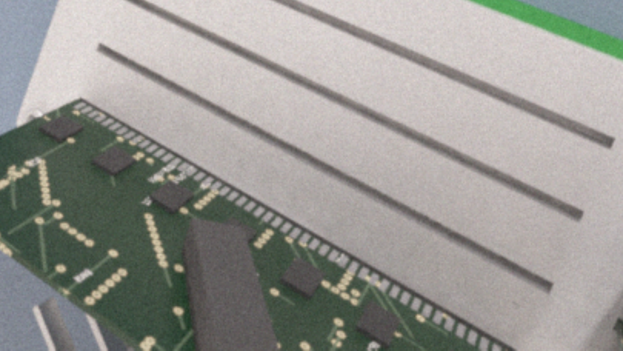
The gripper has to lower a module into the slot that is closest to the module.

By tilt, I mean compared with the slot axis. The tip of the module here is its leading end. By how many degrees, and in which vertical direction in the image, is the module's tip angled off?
9° up
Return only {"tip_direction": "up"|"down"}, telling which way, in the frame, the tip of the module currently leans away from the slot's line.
{"tip_direction": "up"}
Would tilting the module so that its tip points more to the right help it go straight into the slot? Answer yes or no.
no
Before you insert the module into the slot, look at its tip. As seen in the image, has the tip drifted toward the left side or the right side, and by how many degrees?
The right side, 4 degrees
